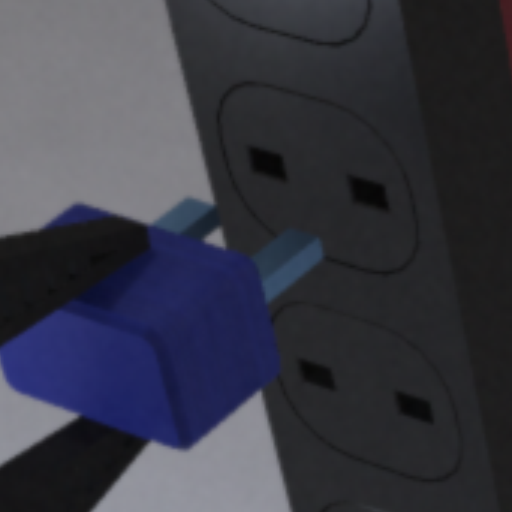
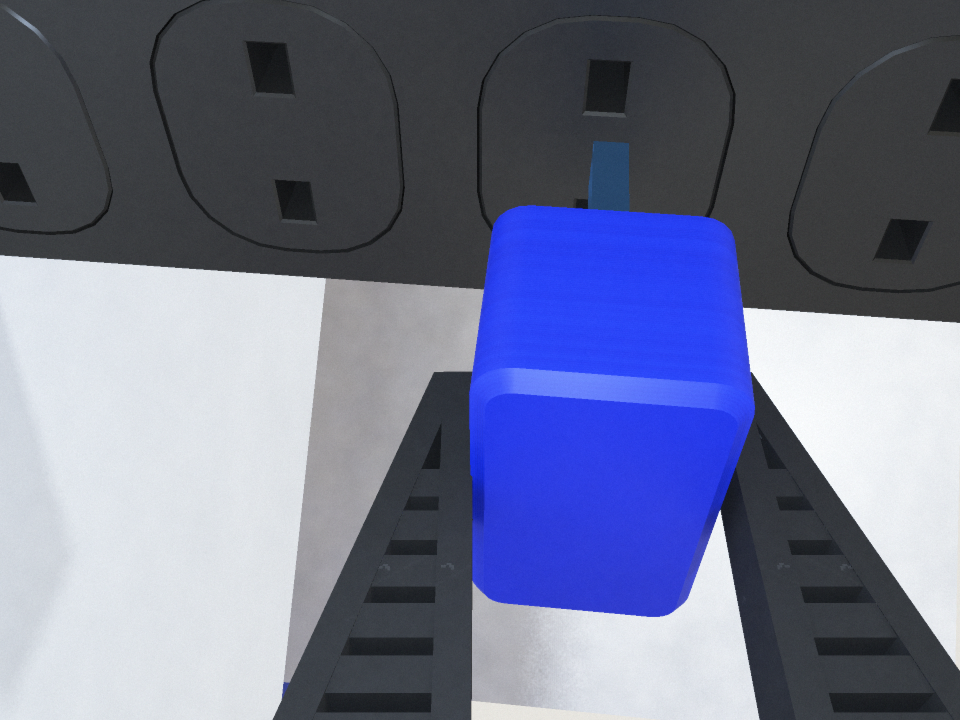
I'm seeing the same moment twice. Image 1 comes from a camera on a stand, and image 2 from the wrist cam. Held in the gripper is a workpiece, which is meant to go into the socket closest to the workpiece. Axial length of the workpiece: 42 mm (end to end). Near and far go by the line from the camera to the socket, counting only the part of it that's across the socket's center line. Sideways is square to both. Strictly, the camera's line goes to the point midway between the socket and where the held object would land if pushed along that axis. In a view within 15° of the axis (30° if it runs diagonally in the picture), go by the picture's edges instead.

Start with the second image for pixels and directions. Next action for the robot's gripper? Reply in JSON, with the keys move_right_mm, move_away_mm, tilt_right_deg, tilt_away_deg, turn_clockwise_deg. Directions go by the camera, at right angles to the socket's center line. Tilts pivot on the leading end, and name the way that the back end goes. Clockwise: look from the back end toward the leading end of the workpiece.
{"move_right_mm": -0.2, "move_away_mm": -0.1, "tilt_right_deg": 0, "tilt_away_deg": 0, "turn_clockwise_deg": 0}
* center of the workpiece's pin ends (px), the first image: [256, 225]
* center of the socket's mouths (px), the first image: [316, 179]
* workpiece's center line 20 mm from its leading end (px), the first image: [174, 290]
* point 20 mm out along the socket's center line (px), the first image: [237, 241]
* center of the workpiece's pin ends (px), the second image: [599, 233]
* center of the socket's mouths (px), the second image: [599, 159]
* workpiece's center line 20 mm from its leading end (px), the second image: [596, 351]
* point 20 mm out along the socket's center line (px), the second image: [596, 258]
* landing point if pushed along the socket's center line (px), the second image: [600, 160]
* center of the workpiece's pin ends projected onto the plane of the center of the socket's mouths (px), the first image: [317, 177]

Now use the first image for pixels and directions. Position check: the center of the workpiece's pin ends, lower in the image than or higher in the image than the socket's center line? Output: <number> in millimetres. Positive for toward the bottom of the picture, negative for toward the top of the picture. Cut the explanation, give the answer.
-0.1
